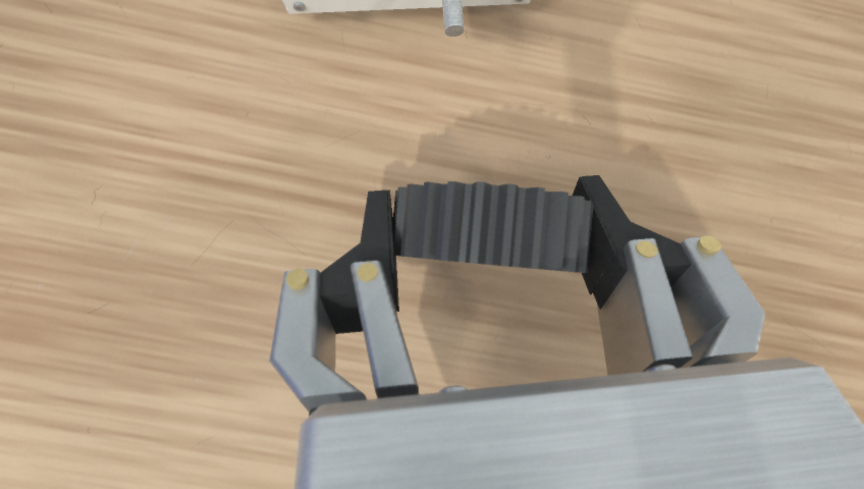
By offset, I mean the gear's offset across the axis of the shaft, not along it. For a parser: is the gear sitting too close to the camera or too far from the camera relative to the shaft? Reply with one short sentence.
It is too close to the camera.
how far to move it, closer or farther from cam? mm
farther, 4.4 mm
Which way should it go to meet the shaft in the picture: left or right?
Left
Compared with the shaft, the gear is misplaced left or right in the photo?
Right
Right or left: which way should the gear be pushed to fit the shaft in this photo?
It should be pushed to the left.
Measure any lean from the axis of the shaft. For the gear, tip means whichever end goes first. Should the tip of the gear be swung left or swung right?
It should be swung left.
